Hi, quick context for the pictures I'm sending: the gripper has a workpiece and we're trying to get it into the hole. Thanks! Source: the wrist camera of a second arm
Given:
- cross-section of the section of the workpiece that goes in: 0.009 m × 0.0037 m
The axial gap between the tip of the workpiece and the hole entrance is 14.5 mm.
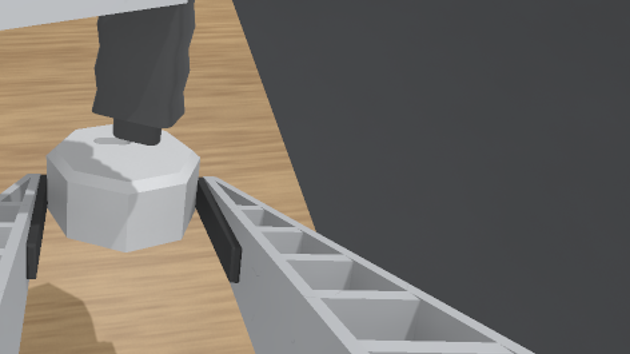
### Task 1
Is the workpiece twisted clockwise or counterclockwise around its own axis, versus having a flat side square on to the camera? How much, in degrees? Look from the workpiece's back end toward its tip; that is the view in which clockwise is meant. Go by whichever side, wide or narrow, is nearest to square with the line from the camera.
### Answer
19 degrees clockwise
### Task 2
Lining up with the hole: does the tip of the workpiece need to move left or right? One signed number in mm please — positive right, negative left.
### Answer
-5
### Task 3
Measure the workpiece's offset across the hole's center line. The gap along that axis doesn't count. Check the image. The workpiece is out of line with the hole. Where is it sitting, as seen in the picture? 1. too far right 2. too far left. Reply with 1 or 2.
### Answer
1
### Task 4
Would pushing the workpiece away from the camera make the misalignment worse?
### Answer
No
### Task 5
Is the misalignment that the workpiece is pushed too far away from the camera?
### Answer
No
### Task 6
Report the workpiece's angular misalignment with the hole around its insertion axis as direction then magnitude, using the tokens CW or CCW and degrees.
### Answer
CW 26
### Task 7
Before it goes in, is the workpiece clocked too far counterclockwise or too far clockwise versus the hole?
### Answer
clockwise
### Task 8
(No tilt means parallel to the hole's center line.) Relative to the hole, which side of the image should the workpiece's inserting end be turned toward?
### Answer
Right
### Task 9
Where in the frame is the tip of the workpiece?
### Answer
[136, 138]
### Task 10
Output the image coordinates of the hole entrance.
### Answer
[112, 141]
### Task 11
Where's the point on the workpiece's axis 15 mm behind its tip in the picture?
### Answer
[143, 58]
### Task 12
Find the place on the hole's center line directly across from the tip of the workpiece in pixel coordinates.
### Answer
[114, 83]
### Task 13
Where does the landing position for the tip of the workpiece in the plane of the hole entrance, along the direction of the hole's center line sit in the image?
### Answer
[132, 208]
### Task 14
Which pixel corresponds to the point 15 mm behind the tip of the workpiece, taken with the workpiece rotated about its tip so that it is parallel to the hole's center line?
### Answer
[140, 58]
